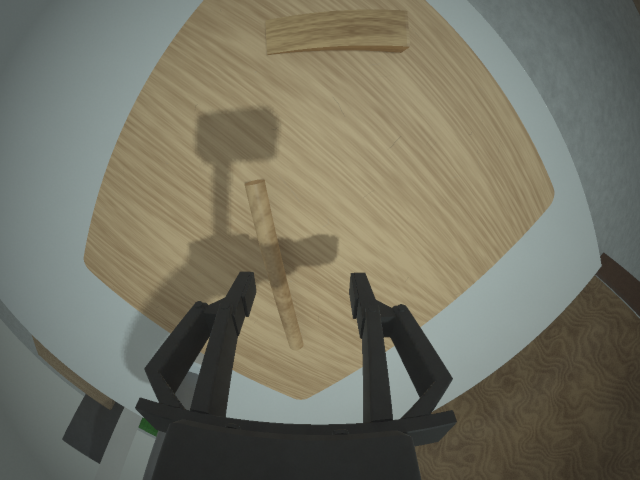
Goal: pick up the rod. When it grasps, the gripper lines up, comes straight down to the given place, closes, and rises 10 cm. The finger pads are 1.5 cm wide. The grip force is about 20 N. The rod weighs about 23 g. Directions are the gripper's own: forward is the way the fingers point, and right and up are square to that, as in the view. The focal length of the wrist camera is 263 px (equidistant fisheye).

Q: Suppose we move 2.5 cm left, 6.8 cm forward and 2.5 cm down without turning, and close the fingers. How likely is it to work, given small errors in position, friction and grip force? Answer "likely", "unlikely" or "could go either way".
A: likely

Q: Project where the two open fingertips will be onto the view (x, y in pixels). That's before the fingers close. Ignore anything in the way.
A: [247, 259] and [311, 260]

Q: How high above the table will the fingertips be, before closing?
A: 0.6 cm
